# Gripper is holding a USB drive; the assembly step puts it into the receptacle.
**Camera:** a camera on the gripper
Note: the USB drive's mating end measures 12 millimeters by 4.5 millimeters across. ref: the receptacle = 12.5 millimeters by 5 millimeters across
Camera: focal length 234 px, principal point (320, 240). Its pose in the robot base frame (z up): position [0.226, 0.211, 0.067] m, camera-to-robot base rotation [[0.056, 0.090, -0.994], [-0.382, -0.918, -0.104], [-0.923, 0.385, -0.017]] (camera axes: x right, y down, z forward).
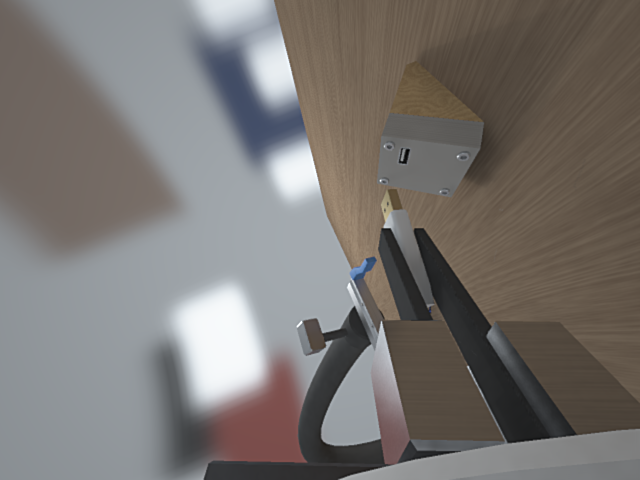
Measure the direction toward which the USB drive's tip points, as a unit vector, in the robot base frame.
[-0.53, 0.81, -0.26]

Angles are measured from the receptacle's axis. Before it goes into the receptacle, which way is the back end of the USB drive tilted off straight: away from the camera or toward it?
The back end is tilted 2° toward the camera.

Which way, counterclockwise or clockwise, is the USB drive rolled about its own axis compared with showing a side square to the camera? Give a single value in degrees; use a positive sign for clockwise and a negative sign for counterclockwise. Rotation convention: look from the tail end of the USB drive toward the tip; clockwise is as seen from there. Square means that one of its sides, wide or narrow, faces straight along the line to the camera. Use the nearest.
23

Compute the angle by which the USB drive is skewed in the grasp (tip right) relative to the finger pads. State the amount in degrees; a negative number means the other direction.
-6

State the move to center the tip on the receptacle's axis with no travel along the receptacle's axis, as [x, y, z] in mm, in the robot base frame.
[-13.7, -9.4, -0.7]

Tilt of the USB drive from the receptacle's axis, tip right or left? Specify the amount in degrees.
Left, 26°

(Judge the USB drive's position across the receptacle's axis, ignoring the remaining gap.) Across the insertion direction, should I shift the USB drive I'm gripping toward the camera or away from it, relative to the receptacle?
I should shift it away from the camera.

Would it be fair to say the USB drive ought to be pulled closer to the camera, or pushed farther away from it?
pushed

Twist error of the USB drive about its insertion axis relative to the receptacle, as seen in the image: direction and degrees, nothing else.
clockwise 9°

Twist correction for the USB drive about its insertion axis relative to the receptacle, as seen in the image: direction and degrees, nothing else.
counterclockwise 9°

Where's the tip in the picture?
(388, 196)

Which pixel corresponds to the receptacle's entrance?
(404, 156)

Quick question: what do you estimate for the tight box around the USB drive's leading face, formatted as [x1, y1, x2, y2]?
[380, 188, 396, 204]

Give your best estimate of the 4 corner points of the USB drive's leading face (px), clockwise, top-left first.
(386, 189), (396, 188), (389, 203), (380, 204)

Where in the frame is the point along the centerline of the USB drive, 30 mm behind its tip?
(404, 255)

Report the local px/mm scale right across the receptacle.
1.7

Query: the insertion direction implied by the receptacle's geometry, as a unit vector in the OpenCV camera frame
[0.34, -0.87, 0.35]

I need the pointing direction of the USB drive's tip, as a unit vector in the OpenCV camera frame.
[-0.10, -0.89, 0.44]

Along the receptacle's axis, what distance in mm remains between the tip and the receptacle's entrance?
42.0 mm

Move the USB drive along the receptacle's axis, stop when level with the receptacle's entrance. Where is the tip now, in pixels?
(407, 133)

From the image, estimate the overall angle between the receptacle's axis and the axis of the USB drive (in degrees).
26°
